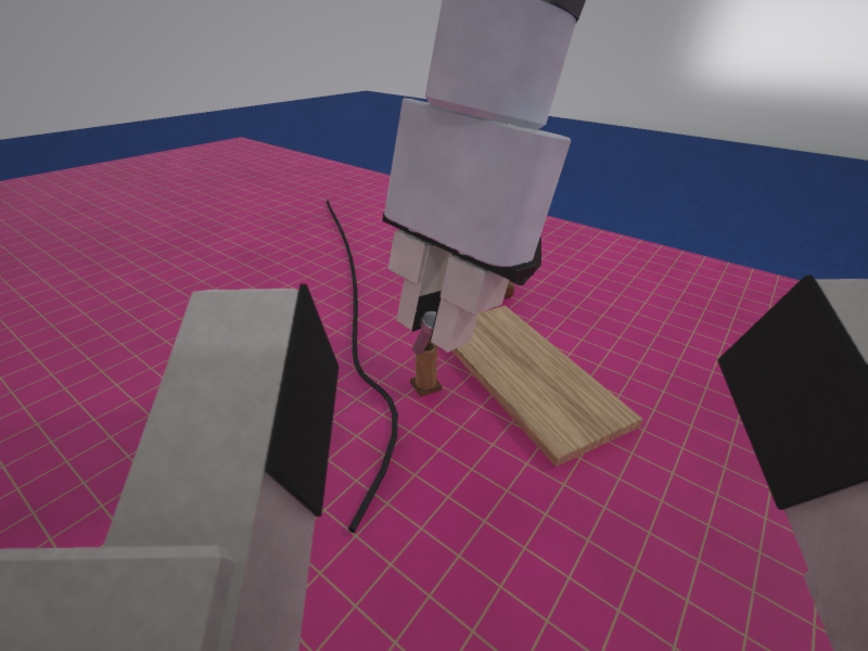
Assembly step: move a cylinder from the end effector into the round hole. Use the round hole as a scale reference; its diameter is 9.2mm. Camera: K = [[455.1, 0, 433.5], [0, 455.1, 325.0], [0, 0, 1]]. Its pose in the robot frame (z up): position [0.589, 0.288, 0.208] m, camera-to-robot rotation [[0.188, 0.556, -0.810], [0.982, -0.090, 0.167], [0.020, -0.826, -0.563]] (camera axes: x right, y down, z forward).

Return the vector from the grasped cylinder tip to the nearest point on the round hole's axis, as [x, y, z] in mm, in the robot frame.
[-5.7, 6.7, 0.0]

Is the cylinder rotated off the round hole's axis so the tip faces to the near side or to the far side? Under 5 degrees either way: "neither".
far side

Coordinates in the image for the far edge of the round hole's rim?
(426, 342)

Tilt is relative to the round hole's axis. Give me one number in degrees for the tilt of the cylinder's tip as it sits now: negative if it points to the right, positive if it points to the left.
+18°

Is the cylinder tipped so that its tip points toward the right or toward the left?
Its tip points toward the left.

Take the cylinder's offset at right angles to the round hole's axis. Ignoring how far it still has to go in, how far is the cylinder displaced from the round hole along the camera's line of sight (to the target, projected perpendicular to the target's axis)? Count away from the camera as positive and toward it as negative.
-7 mm

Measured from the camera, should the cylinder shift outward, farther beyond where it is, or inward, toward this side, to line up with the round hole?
Outward

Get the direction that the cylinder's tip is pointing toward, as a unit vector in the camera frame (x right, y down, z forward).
[-0.33, 0.60, 0.73]

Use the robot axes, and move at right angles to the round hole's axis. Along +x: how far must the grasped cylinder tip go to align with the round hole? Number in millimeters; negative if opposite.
-6

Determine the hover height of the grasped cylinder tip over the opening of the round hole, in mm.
2 mm

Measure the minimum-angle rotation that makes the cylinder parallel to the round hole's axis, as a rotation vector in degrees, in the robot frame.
[15, -19, 0]

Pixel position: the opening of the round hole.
(426, 346)

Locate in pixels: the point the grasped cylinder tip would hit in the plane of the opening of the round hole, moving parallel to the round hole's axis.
(417, 352)

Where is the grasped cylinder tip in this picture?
(417, 350)

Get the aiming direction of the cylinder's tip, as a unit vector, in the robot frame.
[-0.31, -0.26, -0.91]
